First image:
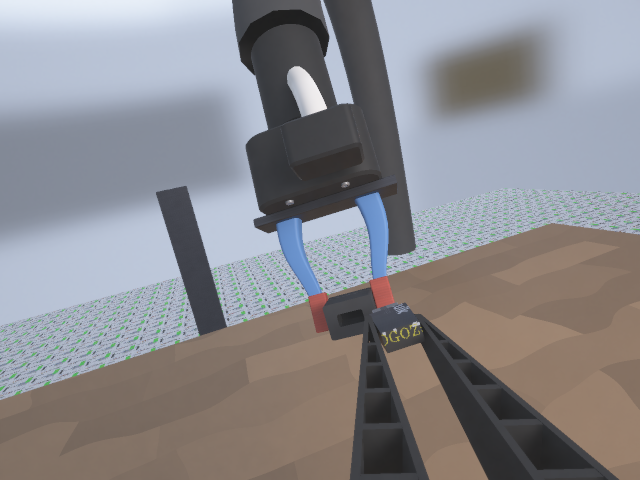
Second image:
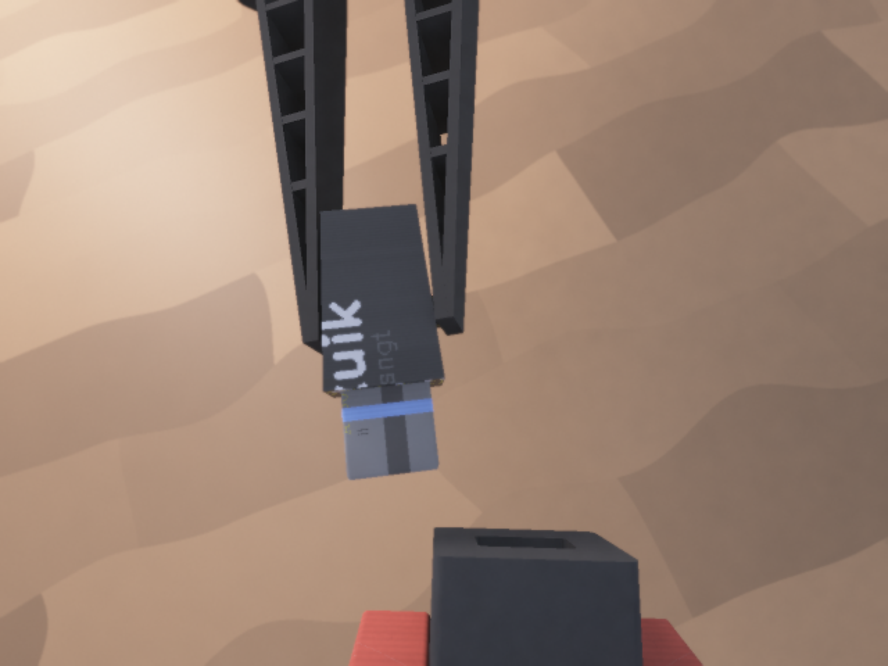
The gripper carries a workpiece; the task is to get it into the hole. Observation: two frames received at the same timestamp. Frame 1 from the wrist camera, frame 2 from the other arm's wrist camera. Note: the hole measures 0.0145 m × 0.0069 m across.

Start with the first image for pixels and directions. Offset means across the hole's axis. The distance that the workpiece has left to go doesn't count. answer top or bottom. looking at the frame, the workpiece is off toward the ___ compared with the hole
top
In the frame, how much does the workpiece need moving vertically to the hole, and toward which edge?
6.9 mm, toward the bottom edge
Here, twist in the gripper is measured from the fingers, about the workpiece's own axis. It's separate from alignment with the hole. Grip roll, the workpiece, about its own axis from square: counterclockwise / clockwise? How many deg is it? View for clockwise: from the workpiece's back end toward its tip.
16.3° counterclockwise
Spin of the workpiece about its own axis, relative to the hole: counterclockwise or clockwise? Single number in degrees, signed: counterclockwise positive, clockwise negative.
+2.2
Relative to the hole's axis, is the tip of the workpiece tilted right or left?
left
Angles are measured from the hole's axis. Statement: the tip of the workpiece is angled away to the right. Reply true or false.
false
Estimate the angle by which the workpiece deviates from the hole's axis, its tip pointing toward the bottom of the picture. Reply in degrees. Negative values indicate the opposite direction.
+1.2
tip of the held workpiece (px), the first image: (385, 311)
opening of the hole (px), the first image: (350, 318)
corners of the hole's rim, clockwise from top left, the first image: (336, 315), (361, 308), (365, 321), (339, 327)
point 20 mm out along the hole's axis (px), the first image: (347, 329)
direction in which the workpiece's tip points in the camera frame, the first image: [0.03, -0.03, 1.00]
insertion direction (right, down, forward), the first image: [0.18, -0.06, 0.98]
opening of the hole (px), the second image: (523, 542)
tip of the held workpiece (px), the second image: (394, 473)
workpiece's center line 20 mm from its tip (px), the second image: (382, 346)
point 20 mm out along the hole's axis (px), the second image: (523, 408)
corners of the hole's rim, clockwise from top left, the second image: (474, 535), (565, 538), (578, 549), (478, 546)
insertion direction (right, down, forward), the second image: [-0.03, 0.98, -0.20]
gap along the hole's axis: 9.5 mm
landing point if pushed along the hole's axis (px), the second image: (391, 539)
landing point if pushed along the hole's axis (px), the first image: (385, 307)
